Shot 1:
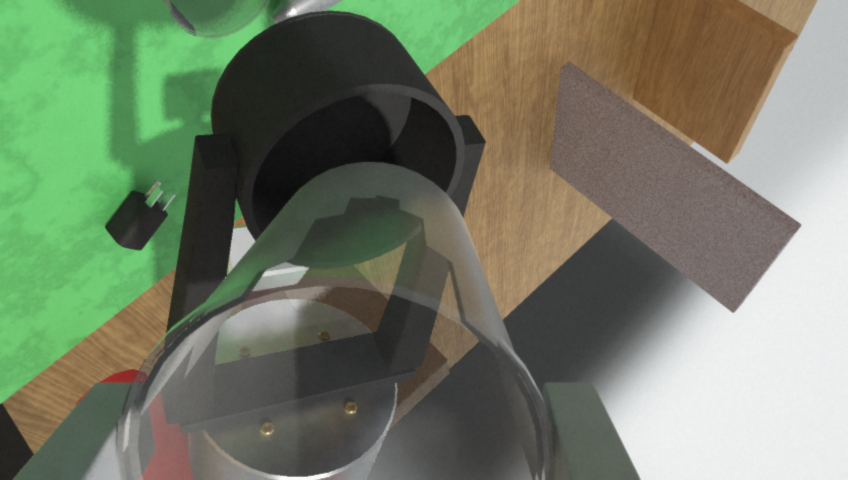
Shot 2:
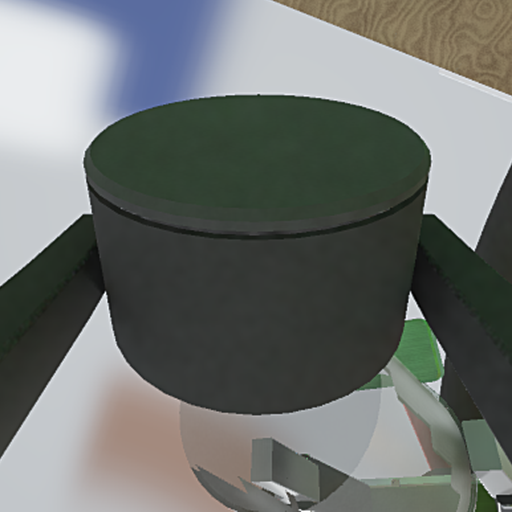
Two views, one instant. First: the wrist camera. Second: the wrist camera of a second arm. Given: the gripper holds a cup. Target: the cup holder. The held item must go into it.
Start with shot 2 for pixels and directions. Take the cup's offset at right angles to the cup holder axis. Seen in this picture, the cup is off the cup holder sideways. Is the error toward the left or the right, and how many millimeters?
Toward the right, 3 mm
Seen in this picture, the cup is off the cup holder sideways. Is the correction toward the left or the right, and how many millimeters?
Toward the left, 3 mm
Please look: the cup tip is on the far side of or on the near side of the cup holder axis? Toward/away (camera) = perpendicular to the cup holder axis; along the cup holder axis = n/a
near side
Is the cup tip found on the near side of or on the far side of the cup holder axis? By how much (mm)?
near side, 6 mm
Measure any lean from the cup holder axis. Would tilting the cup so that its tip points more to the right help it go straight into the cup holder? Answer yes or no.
yes
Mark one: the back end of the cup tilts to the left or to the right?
right
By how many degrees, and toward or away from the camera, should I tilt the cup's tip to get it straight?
23 degrees, away from the camera.
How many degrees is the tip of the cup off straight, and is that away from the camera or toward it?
23°, toward the camera
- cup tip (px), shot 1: (372, 258)
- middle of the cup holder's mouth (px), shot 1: (359, 185)
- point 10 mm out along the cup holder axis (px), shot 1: (371, 208)
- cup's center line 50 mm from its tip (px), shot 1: (356, 359)
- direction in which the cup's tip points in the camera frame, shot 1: [0.00, -0.37, 0.93]
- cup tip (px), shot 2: (271, 386)
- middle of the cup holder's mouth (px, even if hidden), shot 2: (257, 295)
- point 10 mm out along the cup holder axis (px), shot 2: (257, 329)
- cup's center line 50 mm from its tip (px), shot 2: (342, 439)
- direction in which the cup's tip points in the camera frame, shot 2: [-0.45, -0.59, -0.67]
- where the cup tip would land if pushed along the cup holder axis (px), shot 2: (272, 313)
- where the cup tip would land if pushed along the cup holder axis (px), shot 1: (344, 203)
